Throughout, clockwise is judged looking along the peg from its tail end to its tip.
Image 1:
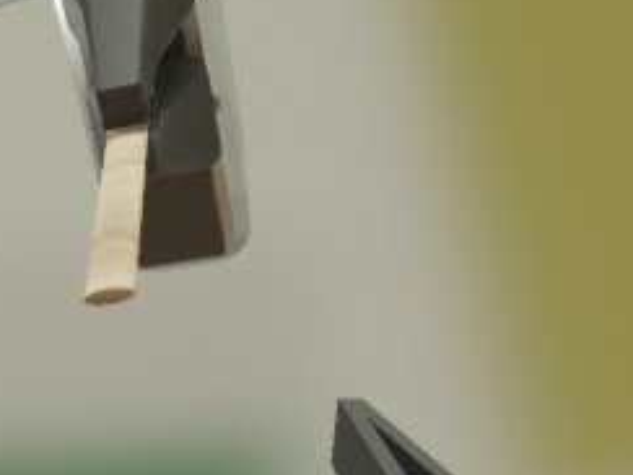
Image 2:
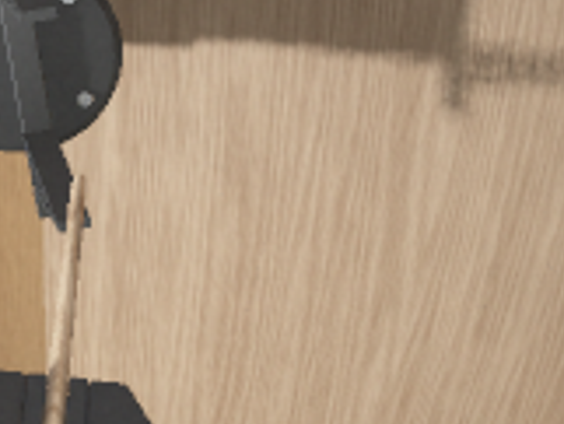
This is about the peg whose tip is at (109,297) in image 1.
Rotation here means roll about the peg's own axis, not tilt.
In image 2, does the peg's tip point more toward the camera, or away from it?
away

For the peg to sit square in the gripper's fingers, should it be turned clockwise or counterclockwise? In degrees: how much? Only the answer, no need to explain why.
2° counterclockwise
